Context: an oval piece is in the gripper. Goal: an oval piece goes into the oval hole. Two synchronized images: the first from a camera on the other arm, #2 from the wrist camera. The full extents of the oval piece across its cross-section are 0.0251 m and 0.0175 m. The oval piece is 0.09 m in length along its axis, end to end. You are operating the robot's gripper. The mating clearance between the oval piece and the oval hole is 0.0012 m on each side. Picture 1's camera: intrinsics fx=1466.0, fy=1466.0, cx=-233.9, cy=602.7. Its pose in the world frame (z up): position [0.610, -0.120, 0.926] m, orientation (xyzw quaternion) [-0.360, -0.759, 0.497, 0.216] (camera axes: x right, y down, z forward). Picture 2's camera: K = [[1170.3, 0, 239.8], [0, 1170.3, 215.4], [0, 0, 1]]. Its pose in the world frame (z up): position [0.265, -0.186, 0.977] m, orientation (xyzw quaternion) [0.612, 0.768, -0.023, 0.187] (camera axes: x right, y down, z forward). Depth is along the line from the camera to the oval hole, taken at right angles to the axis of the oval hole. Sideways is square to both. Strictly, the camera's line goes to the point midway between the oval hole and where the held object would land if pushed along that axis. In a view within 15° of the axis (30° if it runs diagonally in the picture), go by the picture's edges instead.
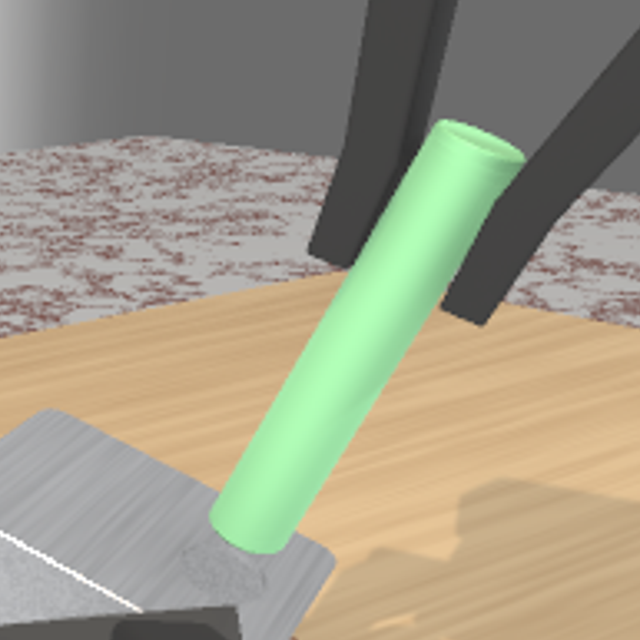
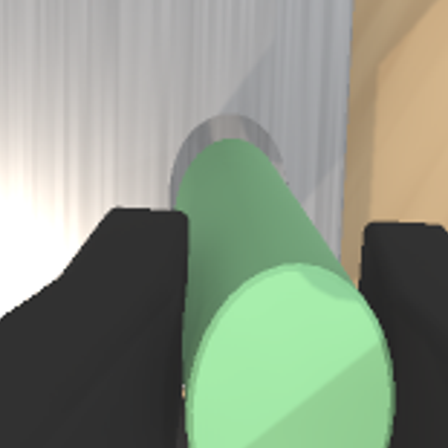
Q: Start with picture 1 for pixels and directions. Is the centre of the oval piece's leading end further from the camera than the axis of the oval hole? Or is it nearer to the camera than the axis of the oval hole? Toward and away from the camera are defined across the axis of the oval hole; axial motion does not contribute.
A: nearer

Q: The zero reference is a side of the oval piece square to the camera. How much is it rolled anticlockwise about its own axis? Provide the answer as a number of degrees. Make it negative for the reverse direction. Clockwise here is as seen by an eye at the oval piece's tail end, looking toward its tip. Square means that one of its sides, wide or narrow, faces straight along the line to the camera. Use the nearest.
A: -4

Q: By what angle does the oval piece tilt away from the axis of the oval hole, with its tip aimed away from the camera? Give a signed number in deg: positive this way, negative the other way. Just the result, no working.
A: -2

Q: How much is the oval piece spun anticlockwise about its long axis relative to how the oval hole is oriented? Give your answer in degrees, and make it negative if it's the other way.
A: -1
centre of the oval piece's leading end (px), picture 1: [246, 529]
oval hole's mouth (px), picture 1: [224, 571]
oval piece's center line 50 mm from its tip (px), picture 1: [367, 328]
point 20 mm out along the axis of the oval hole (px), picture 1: [264, 498]
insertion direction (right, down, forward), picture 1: [-0.27, 0.79, 0.55]
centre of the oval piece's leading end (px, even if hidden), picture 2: [229, 216]
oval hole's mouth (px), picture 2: [228, 194]
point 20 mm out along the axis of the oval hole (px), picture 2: [231, 220]
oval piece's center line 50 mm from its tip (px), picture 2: [254, 293]
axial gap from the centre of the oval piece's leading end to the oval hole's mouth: 12.2 mm
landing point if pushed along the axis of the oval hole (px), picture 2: [228, 200]
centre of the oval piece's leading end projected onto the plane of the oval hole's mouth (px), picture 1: [222, 573]

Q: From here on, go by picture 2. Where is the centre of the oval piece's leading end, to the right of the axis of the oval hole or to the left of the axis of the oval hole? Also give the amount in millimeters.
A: 0.0 mm

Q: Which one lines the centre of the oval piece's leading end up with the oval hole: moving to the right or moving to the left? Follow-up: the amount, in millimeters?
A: 0.0 mm
